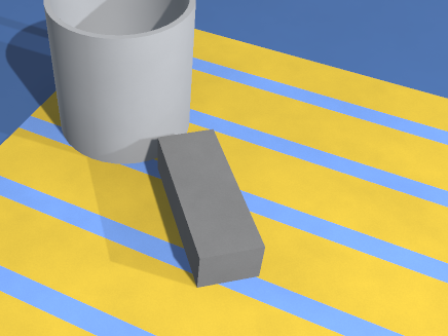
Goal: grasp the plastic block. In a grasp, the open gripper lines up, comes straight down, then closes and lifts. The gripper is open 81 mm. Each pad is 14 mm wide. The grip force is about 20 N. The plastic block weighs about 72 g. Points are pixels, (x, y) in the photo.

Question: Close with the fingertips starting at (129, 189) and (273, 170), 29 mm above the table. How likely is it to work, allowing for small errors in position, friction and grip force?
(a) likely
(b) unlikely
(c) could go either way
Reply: b
